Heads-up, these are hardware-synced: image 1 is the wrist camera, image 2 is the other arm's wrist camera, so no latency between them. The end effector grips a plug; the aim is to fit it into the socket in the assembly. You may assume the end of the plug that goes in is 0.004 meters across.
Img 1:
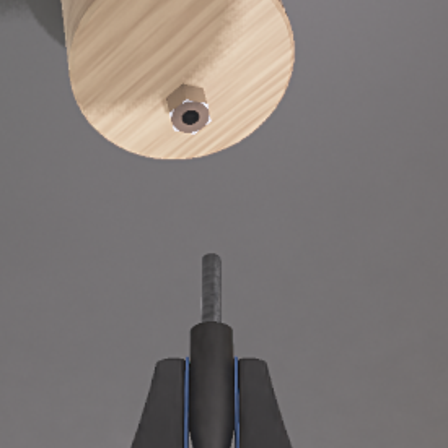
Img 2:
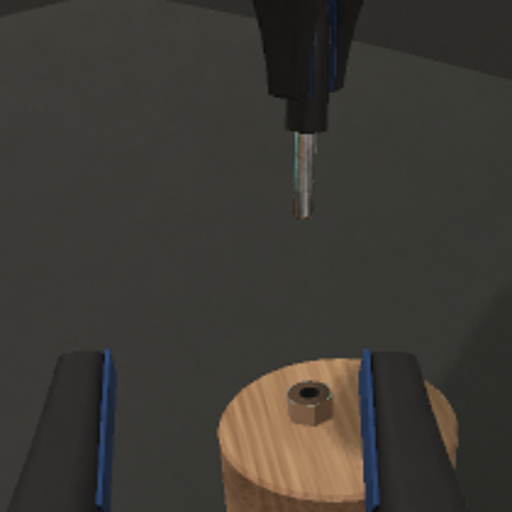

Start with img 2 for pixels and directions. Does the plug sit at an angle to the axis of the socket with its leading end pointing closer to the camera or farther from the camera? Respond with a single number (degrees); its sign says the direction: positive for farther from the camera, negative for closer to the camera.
-9
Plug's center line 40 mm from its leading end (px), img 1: [211, 440]
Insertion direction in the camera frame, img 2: [0.06, 0.86, 0.51]
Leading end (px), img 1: [211, 257]

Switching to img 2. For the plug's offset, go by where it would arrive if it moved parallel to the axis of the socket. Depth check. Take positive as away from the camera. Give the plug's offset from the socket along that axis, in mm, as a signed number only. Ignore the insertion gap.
+2.5
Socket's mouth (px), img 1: [190, 117]

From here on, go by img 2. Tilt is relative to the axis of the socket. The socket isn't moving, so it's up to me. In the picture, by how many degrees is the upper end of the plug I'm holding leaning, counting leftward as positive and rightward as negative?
-5°

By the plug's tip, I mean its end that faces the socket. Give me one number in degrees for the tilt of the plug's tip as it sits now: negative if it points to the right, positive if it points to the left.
+5°
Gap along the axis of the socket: 40.5 mm
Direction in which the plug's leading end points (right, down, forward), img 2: [-0.03, 0.93, 0.37]
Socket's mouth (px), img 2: [309, 392]
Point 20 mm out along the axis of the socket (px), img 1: [205, 179]
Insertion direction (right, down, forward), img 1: [-0.19, -0.87, 0.45]
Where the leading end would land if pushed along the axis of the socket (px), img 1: [181, 121]
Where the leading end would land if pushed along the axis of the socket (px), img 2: [309, 386]
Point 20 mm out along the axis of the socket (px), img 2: [305, 312]
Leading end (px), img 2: [302, 217]
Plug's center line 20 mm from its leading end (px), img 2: [306, 119]
